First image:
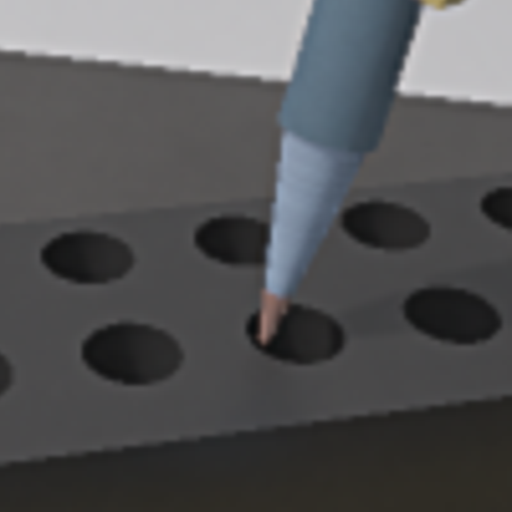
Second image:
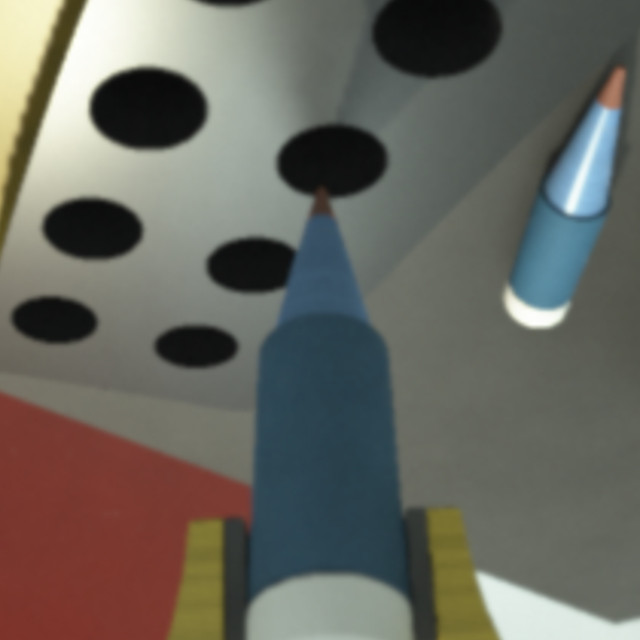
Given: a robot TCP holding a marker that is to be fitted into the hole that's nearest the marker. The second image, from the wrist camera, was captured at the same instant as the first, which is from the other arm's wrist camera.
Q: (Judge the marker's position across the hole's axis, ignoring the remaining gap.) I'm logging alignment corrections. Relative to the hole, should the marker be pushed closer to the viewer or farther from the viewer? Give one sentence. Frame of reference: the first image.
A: It should be pushed farther from the viewer.
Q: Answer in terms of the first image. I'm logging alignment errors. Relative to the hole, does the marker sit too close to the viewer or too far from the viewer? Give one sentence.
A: It sits too close to the viewer.
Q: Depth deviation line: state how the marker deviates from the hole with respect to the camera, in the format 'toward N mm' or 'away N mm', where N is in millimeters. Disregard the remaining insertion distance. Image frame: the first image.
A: toward 4.2 mm
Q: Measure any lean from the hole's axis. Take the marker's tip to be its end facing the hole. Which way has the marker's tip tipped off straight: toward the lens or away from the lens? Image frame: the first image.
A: Toward the lens, by 13°.
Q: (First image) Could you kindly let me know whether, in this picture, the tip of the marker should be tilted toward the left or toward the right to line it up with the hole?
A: The tip should be tilted toward the right.
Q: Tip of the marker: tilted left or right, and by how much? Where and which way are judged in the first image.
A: Left by 8°
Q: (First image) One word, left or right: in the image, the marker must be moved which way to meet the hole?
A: right
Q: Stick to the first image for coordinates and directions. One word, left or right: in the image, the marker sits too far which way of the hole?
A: left
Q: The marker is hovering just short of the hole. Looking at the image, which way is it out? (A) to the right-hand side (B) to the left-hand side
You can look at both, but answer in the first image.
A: B
